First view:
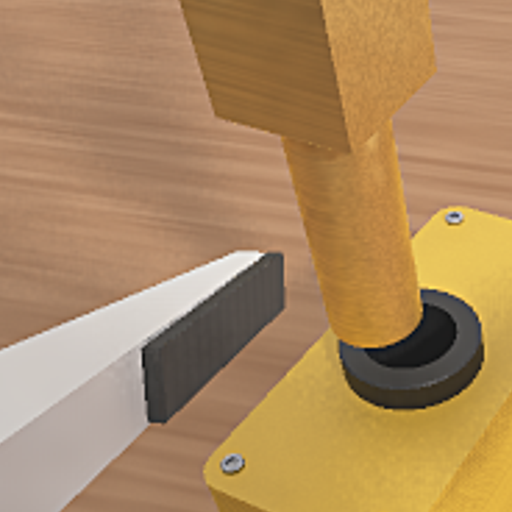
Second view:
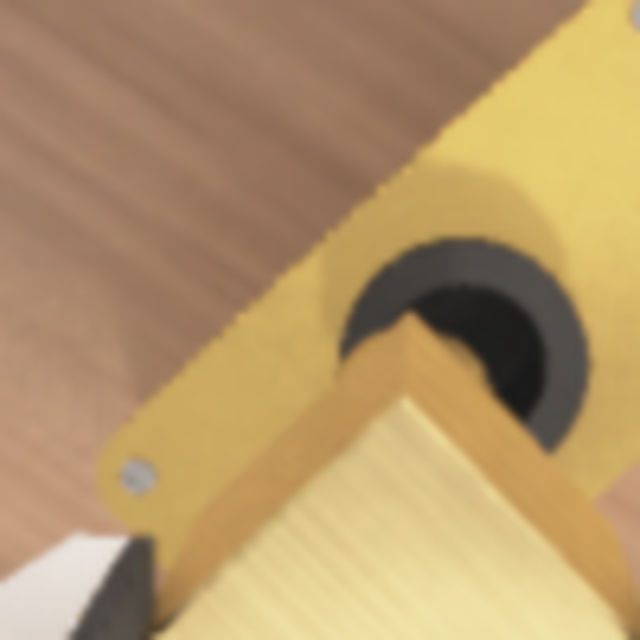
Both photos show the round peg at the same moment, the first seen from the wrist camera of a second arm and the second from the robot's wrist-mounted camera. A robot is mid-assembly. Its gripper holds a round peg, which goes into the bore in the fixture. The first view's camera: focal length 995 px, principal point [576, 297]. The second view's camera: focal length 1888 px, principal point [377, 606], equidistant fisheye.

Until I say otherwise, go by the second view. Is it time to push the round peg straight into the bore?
No. Swing the round peg's tail end 2° up in the image, pivoting on its tip. Shift the round peg 6.1 mm right and 3.3 mm up in the image. Then push it straight in.
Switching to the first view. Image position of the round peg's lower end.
[375, 313]
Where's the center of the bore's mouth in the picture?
[409, 334]
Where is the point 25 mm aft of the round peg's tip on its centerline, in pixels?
[354, 212]
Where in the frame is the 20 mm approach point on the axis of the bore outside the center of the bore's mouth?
[395, 259]
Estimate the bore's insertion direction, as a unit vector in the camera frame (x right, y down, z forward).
[0.02, 0.74, 0.68]
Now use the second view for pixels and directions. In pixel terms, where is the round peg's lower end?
[410, 408]
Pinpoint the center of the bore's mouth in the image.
[464, 366]
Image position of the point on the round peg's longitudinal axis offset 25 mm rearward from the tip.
[408, 457]
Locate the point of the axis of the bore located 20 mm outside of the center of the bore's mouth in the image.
[468, 390]
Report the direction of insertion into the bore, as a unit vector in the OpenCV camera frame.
[0.02, -0.25, 0.97]
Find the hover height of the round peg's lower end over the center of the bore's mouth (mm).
11.1
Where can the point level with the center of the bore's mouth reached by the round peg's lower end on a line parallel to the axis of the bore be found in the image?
[411, 394]
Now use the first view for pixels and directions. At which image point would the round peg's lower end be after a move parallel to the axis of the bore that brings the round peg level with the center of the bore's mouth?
[384, 354]
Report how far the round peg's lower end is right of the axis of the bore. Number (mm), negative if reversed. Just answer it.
-5.6
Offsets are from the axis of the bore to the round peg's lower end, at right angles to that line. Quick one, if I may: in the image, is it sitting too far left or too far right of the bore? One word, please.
left
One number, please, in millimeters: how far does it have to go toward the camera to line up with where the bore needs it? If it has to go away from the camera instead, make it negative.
-4.0 mm
